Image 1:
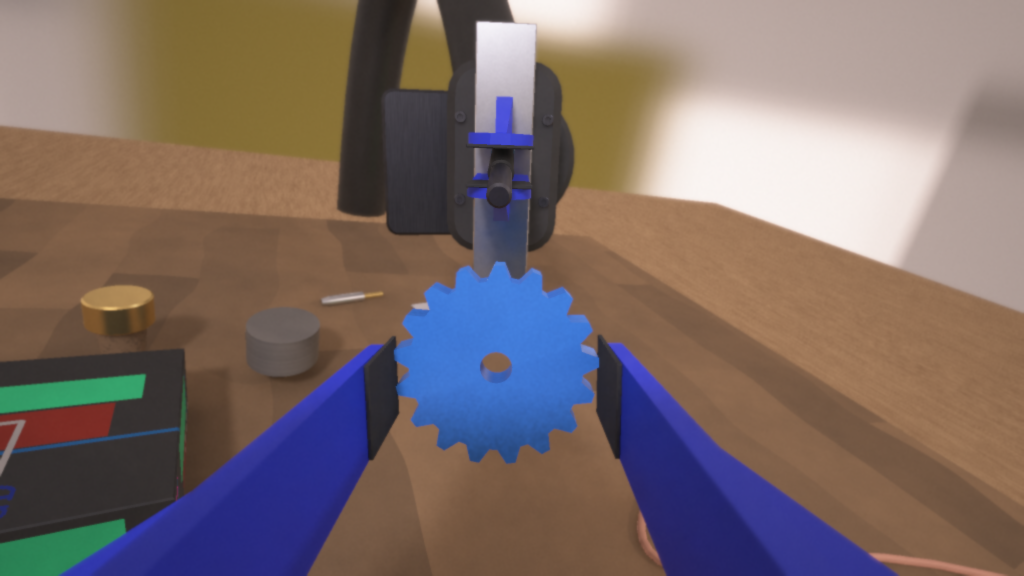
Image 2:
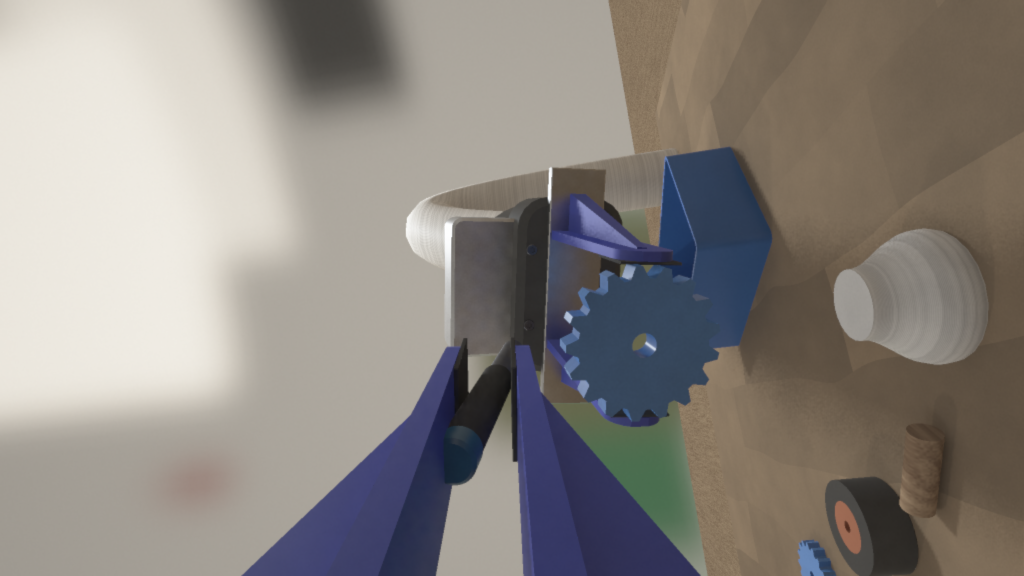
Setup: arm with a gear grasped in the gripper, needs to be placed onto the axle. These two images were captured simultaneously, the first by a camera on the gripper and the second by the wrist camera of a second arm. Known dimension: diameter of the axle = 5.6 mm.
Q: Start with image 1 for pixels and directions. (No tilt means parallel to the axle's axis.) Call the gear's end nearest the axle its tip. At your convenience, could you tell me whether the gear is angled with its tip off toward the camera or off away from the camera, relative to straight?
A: Away
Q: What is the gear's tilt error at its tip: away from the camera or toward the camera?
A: The tip is off by 15° away from the camera.
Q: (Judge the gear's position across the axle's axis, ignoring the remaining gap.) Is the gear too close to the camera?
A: No.
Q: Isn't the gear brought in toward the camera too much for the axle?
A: No
